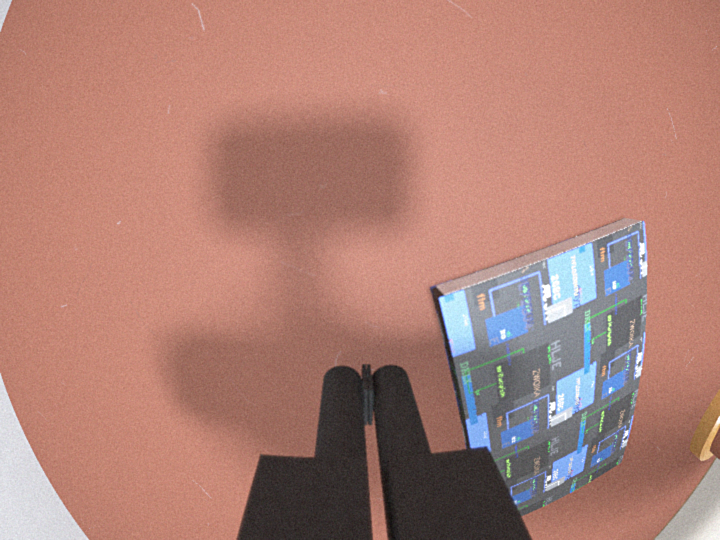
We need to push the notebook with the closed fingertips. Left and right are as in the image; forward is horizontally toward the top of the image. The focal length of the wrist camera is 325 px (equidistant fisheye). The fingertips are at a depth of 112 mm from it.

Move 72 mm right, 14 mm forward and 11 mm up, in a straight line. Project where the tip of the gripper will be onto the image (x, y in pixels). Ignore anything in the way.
(564, 345)

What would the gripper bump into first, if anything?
The notebook

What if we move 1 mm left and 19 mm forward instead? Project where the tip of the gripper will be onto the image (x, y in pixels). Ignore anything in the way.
(363, 333)

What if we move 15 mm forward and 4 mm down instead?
(365, 339)
